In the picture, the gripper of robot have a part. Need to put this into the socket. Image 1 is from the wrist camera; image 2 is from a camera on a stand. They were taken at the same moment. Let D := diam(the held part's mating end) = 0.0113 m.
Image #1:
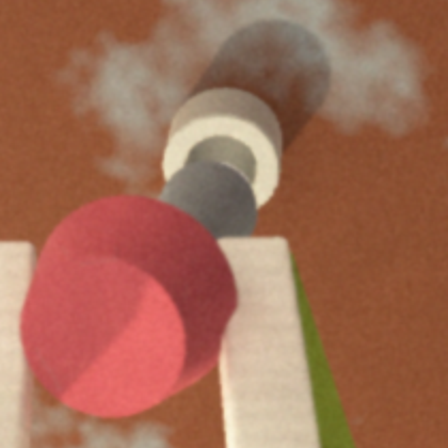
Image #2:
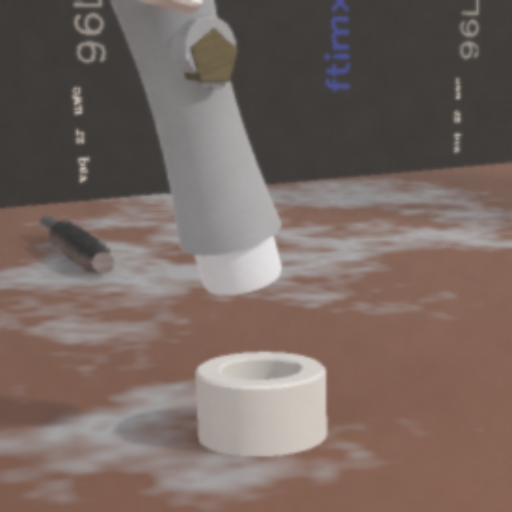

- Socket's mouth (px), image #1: x=221, y=168
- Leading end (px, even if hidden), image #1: x=218, y=198
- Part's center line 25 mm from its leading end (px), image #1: x=178, y=245
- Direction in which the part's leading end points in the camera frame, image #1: [0.28, -0.33, 0.90]
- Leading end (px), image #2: x=243, y=278
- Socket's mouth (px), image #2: x=260, y=368
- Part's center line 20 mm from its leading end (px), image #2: x=205, y=145
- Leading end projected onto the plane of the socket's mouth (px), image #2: x=247, y=368
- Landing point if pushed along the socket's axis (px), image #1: x=223, y=157

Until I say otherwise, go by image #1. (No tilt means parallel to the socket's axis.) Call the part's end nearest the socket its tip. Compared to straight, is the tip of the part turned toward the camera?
No

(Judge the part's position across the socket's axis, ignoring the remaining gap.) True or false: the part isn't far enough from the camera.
True

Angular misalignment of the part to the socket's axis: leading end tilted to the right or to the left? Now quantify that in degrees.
9.7 degrees right

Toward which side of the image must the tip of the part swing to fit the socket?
Left

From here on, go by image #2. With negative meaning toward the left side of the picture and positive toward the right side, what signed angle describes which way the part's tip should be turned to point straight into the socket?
-12.5°

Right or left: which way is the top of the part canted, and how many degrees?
Left, 12.5 degrees
